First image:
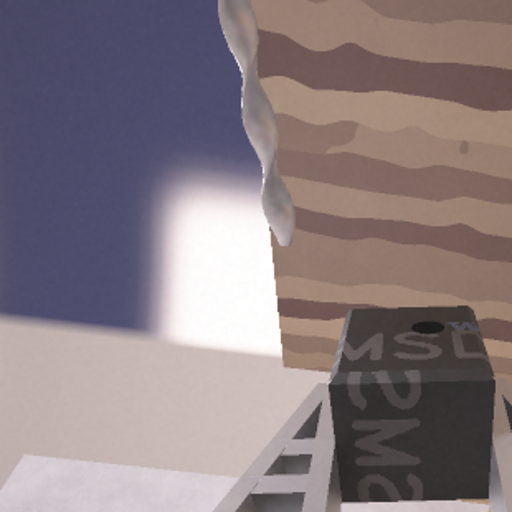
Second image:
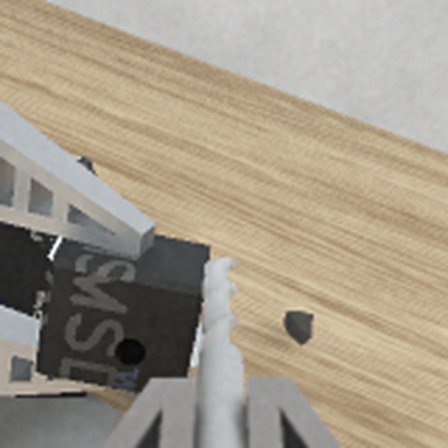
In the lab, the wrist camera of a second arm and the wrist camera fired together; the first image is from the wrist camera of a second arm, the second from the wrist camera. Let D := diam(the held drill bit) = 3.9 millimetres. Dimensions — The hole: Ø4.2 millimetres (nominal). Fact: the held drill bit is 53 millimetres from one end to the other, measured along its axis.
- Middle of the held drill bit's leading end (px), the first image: (286, 243)
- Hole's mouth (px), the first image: (428, 327)
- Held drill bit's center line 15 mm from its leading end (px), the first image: (258, 115)
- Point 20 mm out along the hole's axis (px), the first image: (426, 153)
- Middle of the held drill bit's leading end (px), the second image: (220, 264)
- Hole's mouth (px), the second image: (130, 352)
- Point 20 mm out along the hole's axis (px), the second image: (111, 428)
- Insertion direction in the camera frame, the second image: [0.02, -0.48, 0.87]
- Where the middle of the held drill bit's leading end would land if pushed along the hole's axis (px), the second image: (221, 239)
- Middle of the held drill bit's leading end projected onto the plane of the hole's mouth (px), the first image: (295, 306)
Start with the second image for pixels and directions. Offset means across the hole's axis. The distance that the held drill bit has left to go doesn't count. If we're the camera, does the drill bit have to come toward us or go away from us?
away from us
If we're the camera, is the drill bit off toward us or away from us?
toward us
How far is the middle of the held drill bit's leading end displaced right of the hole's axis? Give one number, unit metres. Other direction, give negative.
0.009
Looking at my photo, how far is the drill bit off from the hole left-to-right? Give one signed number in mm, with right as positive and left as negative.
+9 mm
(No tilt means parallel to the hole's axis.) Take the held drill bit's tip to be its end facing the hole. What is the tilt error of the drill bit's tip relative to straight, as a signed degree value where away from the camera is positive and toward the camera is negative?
+4°
